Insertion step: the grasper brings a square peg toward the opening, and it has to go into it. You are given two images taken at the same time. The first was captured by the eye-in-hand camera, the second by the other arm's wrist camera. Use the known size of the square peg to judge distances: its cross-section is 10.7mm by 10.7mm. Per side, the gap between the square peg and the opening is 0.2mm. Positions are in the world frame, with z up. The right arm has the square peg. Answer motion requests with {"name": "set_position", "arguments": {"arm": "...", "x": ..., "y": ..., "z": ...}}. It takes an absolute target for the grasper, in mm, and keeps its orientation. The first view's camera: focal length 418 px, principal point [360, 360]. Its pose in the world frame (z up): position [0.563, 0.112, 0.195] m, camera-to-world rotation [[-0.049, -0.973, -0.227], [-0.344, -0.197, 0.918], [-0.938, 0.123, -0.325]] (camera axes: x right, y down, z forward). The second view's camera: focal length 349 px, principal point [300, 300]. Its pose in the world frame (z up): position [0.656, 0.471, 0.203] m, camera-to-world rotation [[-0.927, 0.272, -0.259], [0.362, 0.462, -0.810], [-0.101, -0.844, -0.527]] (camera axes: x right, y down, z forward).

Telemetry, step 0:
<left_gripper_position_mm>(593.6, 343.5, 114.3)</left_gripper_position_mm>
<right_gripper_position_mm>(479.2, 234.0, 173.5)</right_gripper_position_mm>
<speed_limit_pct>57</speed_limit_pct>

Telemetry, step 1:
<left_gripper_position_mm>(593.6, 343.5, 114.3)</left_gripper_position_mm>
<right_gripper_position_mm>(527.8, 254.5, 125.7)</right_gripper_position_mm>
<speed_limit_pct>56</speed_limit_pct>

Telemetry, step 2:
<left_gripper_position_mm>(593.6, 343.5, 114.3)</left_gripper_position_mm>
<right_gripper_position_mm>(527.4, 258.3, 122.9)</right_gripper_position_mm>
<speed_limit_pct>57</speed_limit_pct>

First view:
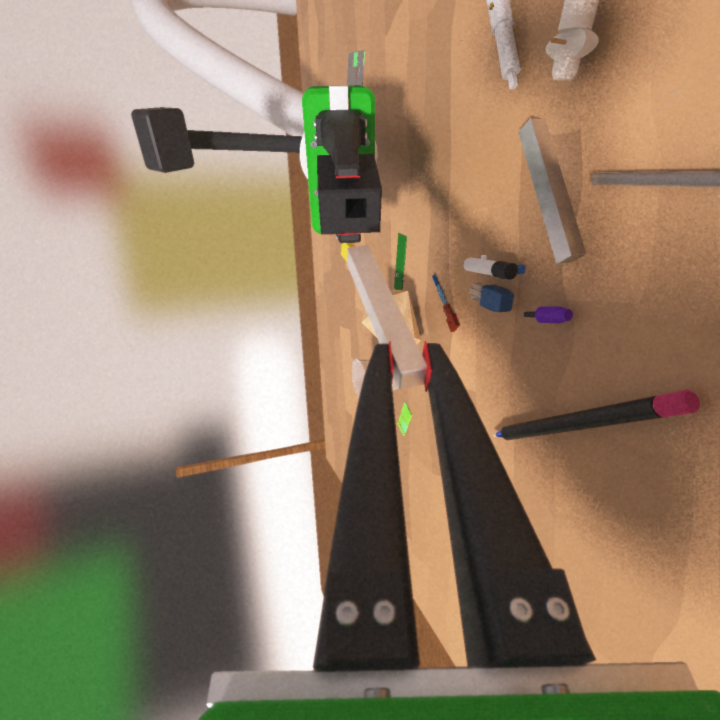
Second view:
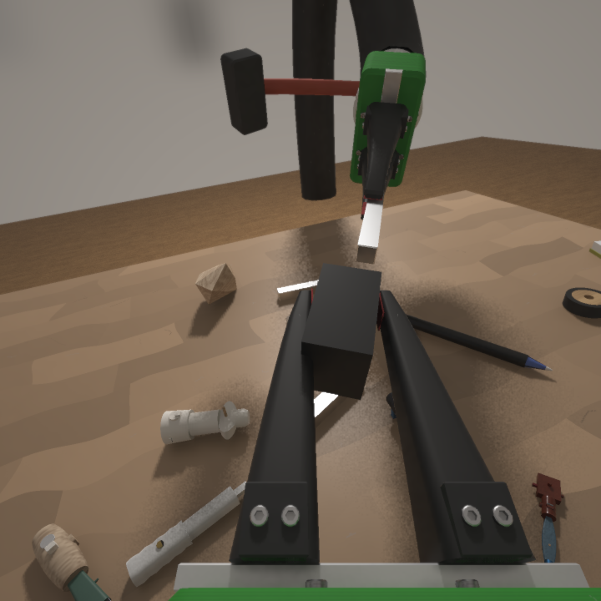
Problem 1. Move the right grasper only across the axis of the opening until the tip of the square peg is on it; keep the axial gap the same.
{"name": "set_position", "arguments": {"arm": "right", "x": 534.1, "y": 253.3, "z": 122.6}}
